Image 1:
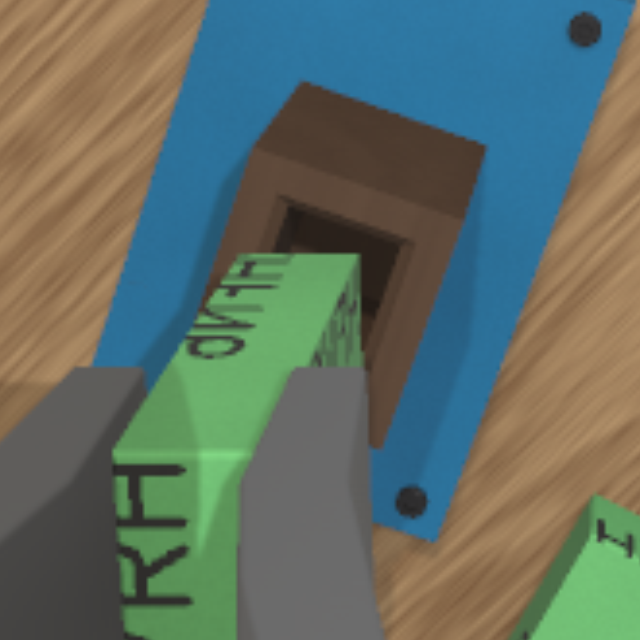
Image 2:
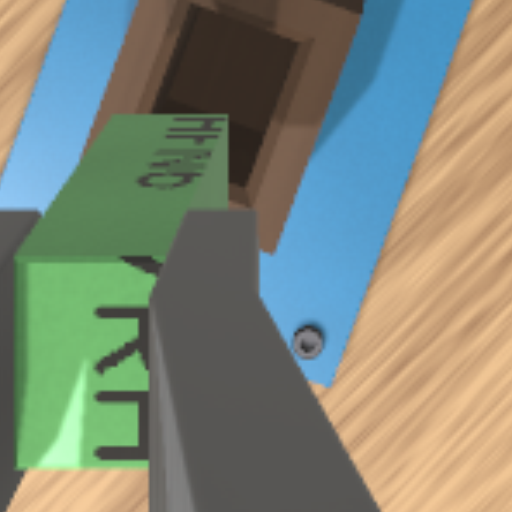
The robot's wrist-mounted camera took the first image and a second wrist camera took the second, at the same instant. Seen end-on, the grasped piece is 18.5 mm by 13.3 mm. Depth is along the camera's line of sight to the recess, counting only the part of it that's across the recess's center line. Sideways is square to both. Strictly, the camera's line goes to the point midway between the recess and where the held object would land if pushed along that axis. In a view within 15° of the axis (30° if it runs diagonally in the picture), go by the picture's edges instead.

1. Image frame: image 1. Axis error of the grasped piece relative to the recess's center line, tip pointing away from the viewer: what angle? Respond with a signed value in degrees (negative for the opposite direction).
0

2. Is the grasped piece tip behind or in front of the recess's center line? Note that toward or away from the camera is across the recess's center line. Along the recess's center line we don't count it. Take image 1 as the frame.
In front

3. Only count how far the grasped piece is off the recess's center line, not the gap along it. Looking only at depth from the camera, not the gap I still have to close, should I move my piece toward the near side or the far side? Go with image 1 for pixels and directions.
Toward the far side.

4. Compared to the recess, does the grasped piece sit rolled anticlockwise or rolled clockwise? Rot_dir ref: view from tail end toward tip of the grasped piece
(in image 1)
Anticlockwise

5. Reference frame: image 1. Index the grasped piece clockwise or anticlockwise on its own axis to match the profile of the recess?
Clockwise
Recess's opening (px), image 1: [318, 301]
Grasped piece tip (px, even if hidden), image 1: [303, 330]
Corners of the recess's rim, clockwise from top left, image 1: [285, 210], [399, 249], [349, 391], [237, 353]
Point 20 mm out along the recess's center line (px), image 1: [286, 366]
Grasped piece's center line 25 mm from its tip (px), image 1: [256, 426]
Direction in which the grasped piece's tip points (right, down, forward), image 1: [0.00, -0.20, 0.98]
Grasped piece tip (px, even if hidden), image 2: [171, 192]
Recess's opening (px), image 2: [216, 98]
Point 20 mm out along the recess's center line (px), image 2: [197, 138]
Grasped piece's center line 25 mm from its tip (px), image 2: [136, 265]
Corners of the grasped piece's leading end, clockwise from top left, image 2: [117, 116], [225, 116], [225, 268], [118, 268]
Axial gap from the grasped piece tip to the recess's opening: 23 mm
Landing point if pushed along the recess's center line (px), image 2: [196, 141]
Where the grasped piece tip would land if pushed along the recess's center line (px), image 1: [337, 259]
